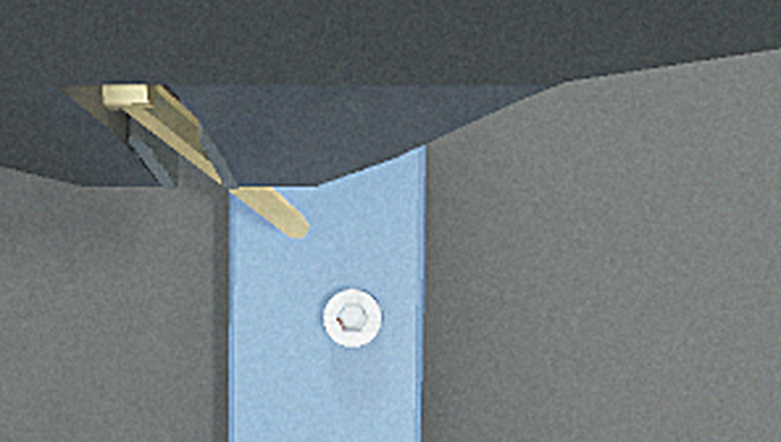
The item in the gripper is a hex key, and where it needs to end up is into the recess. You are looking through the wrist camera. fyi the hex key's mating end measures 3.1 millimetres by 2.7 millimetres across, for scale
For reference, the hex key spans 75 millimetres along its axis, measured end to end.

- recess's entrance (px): (352, 318)
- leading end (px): (297, 227)
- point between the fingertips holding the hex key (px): (202, 131)
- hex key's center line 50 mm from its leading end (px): (206, 151)
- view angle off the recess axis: 5°
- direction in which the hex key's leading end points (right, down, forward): [0.10, 0.07, 0.99]

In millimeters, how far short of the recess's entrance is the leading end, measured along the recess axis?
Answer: Hard to tell from nearly end-on: roughly 0 to 17 mm. A look from the side would help.
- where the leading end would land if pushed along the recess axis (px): (306, 227)
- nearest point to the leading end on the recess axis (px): (346, 323)

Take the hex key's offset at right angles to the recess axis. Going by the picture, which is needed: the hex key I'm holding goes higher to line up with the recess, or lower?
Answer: lower

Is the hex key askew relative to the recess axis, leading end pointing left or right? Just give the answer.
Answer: right

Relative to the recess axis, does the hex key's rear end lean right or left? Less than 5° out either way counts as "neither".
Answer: neither

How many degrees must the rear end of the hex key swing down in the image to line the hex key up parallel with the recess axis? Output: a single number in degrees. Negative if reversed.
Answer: 8

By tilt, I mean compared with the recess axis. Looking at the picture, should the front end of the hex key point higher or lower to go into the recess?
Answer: higher
